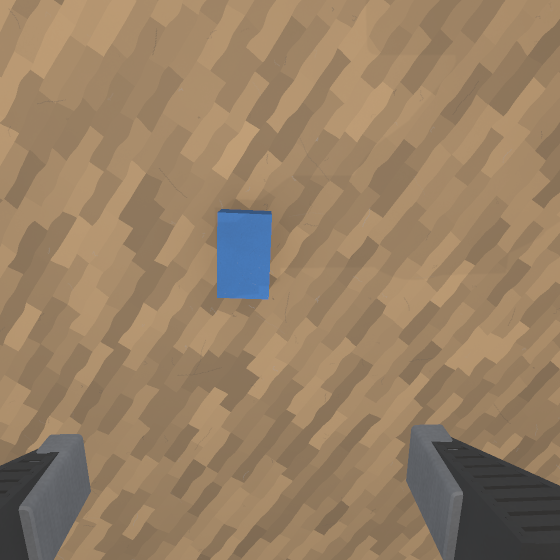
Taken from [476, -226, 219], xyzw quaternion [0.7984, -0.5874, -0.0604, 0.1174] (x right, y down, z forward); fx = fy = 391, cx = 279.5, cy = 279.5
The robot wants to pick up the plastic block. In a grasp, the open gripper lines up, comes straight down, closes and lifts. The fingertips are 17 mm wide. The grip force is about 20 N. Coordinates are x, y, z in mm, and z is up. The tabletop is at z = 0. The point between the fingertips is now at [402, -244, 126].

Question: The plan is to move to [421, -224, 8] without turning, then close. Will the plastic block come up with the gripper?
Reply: Yes

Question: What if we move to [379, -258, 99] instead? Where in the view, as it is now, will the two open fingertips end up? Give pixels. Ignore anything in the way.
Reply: [145, 471] and [391, 463]

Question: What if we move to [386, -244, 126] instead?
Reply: [77, 509] and [387, 499]

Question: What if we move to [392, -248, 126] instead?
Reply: [93, 494] and [405, 484]
